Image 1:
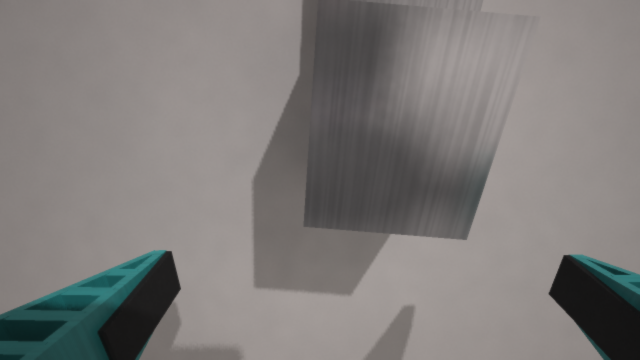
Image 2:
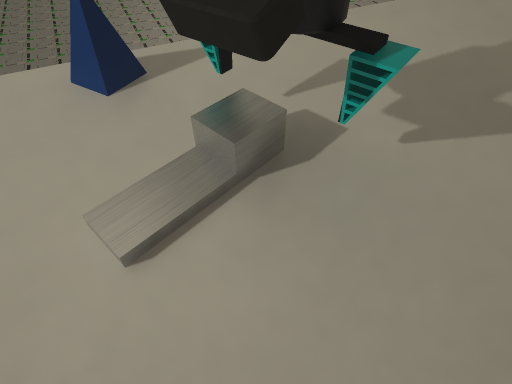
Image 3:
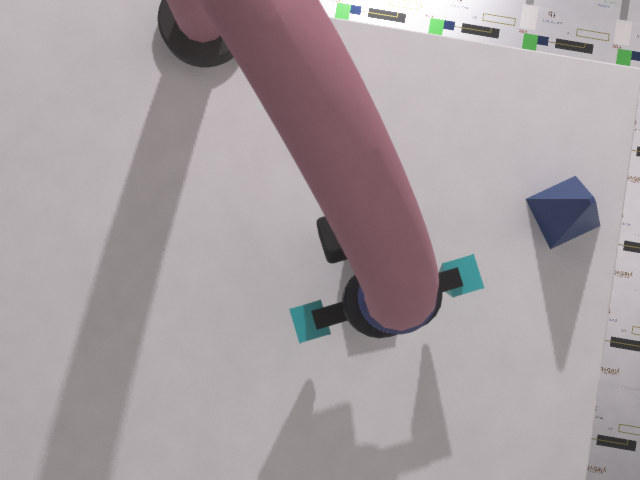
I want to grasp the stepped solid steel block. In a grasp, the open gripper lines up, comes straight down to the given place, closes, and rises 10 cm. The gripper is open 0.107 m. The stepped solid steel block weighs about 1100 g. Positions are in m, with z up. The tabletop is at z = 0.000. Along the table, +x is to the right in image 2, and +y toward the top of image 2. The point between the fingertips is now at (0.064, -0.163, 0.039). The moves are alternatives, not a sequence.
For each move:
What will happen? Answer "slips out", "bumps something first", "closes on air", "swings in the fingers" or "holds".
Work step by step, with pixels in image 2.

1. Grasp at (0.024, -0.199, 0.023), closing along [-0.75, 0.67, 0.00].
Open fingertips: (178, 111) and (282, 172)
Their height above the table: 0.023 m
Way in: clear.
The fingers overlap it by 0.015 m from their tips.
Width at the pads: 0.044 m
Once gripped, the pads press on it head-on.
Weight: about 1100 g
Center of mass: (217, 154), 0.009 m horizontally from the middle of where it's gripped
The pads can hold that.
Answer: holds

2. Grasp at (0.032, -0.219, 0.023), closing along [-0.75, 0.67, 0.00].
Open fingertips: (184, 126) and (297, 195)
Their height above the table: 0.023 m
Way in: clear.
The fingers overlap it by 0.015 m from their tips.
Width at the pads: 0.044 m
Once gripped, the pads press on it head-on.
Weight: about 1100 g
Center of mass: (217, 154), 0.001 m horizontally from the middle of where it's gripped
The pads can hold that.
Answer: holds

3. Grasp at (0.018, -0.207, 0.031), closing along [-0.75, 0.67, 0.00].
Open fingertips: (167, 108) and (274, 172)
Their height above the table: 0.031 m
Way in: clear.
The fingers overlap it by 0.008 m from their tips.
Width at the pads: 0.044 m
Once gripped, the pads press on it head-on.
Weight: about 1100 g
Center of mass: (217, 154), 0.000 m horizontally from the middle of where it's gripped
The pads can hold that.
Answer: holds
